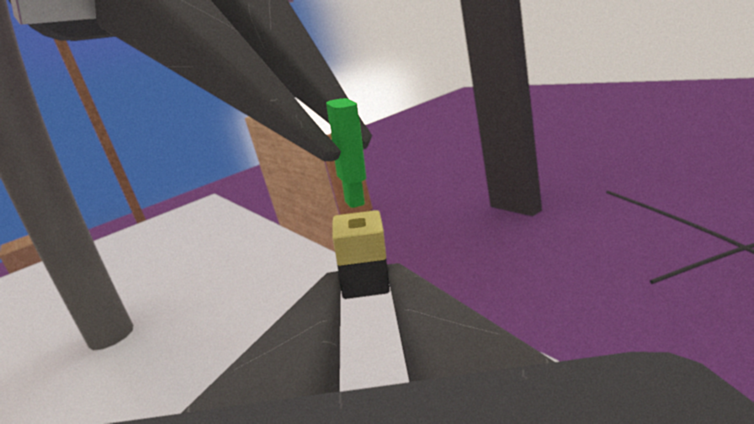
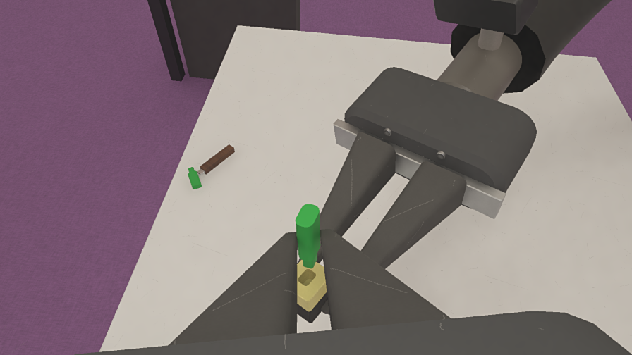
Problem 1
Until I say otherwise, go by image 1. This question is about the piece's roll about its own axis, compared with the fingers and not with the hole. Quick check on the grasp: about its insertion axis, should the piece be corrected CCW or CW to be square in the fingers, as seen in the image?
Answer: CCW

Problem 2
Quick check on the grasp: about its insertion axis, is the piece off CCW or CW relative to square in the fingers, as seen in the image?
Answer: CW

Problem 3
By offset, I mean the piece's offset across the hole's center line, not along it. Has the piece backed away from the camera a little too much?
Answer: No

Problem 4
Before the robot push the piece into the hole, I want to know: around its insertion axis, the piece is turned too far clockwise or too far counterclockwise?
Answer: Too far counterclockwise

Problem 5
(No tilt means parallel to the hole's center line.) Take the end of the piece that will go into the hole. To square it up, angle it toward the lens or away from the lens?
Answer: Toward the lens

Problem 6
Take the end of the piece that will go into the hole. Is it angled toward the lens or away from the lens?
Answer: Away from the lens

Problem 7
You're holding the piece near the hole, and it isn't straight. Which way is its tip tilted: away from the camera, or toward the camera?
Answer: away
